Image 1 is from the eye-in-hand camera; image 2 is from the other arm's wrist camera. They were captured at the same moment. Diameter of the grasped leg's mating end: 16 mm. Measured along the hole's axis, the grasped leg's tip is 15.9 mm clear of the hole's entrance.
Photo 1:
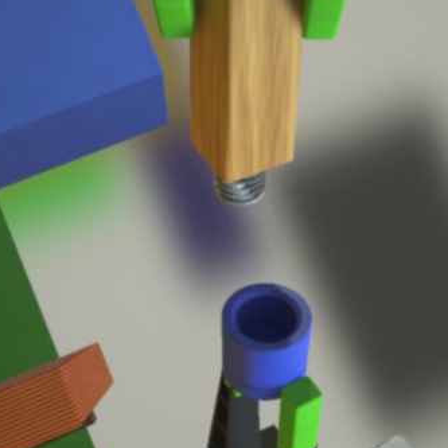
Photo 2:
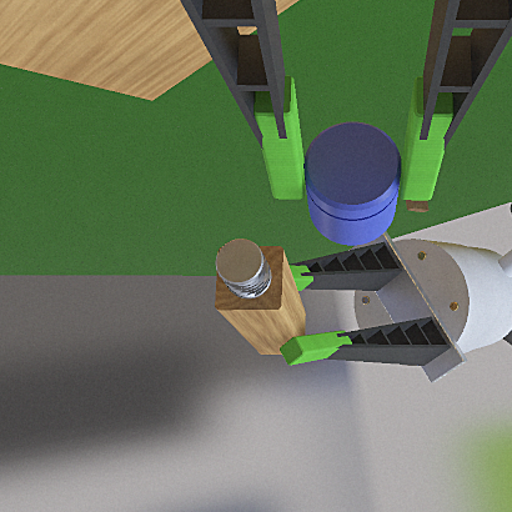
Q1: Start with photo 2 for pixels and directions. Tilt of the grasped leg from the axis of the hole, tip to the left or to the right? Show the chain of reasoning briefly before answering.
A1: Tip at [239, 260]
50 mm back along its center line: [267, 307]
If it were straight, that would be at [259, 308]
The difference has a component of 7.4 px to the right
At about 2.56 px/mm, that's 7.4 / 2.56 = 2.9 mm
Its tail end leans asin(2.9 / 50) = 3° that way, so its tip points to the left
=> Left

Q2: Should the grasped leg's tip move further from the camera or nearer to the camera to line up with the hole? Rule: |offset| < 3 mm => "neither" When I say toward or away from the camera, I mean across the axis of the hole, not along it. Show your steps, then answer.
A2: Photo 2: tip at [239, 260], hole at [352, 205]
Photo 1: tip at [239, 189], hole at [266, 315]
Let g be the gap along the axis, d the offset away from photo 2's camera, and s the offset to the right in photo 2
s ≈ -37.2 mm
In photo 2 it looks 17.4 mm out along the axis: 0.44 g - 0.88 d - 0.19 s = 17.4
In photo 1 it looks 37.7 mm out along the axis: 0.65 g - 0.27 d - 0.71 s = 37.7
Solving: g = 15.8 mm, d = -3.9 mm
=> Further

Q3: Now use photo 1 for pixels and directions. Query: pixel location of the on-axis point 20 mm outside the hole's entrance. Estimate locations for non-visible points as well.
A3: [268, 265]

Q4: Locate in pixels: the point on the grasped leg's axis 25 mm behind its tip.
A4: [241, 123]

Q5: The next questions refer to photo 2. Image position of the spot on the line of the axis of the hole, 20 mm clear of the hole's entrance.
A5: [351, 233]

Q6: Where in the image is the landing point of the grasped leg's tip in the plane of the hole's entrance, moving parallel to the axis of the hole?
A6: [230, 240]

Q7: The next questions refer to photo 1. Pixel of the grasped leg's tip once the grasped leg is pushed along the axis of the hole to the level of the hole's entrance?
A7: [239, 227]
